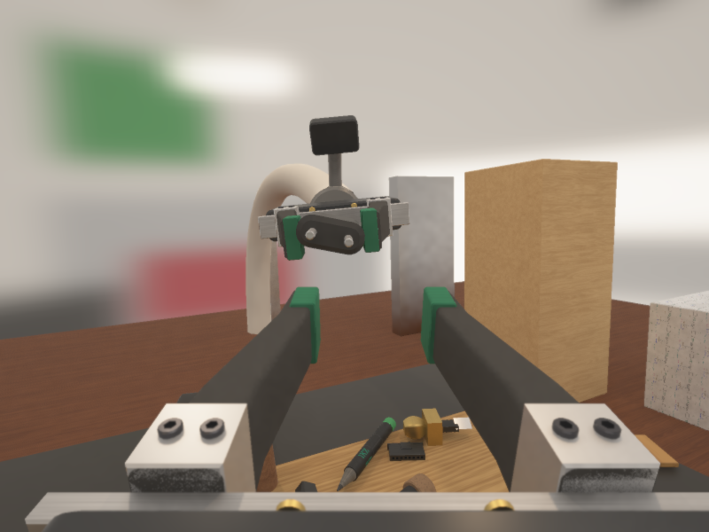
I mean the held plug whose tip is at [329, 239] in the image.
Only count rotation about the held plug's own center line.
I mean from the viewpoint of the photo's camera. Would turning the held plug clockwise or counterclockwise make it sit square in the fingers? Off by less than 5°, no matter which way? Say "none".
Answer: Counterclockwise
